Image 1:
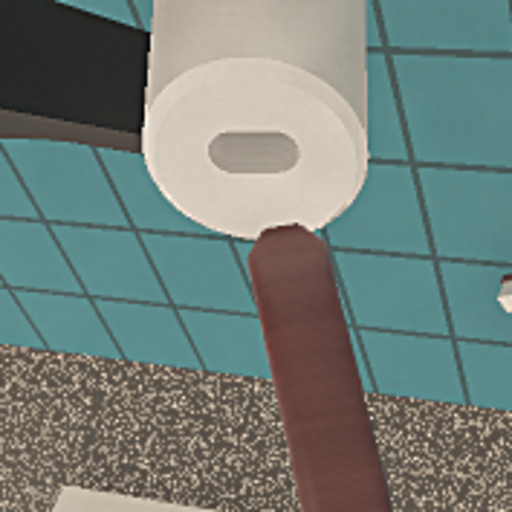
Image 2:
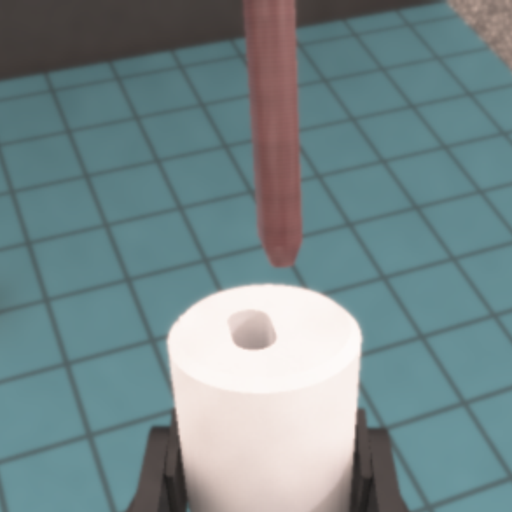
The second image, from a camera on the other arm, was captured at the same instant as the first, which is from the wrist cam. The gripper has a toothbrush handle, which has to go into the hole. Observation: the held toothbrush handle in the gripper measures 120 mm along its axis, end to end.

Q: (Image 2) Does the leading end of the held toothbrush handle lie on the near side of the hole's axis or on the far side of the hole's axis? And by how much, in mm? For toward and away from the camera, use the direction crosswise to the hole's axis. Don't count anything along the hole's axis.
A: Far side, 4.6 mm
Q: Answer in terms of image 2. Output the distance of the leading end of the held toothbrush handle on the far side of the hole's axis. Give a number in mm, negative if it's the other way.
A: 4.6
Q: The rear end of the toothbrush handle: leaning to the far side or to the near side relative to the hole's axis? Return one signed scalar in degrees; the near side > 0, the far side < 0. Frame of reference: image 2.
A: -11
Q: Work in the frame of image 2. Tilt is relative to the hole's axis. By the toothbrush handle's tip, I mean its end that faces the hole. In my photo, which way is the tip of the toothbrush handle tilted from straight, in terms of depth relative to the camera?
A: Toward the camera
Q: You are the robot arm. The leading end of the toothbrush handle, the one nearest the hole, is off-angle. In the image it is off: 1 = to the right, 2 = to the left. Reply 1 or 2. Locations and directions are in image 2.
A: 1
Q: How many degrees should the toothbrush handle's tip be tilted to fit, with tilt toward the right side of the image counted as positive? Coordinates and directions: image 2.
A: -2°
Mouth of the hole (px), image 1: (253, 152)
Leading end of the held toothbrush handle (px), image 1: (282, 235)
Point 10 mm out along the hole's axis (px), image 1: (252, 205)
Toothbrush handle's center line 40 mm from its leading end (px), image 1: (336, 464)
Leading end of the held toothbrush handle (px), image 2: (280, 261)
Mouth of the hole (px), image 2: (251, 329)
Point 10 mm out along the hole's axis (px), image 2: (249, 274)
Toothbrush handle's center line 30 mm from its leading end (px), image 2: (270, 55)
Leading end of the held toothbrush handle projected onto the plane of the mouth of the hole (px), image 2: (281, 313)
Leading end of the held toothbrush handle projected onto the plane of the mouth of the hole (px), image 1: (283, 184)
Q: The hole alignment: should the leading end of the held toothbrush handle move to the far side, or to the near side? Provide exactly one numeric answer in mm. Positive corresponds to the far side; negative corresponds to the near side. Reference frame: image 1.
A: -5.3
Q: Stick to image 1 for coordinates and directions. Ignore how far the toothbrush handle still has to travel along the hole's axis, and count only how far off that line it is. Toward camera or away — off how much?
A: 5.3 mm away from the camera.
